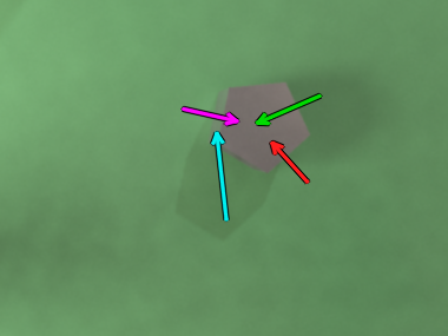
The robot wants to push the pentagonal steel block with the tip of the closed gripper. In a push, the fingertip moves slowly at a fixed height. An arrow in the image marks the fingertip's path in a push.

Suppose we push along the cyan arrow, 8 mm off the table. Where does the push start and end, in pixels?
From (226, 219) to (216, 133)

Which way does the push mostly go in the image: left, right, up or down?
up

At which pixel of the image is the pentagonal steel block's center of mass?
(254, 124)

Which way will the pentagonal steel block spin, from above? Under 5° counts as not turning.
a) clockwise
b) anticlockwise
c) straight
a
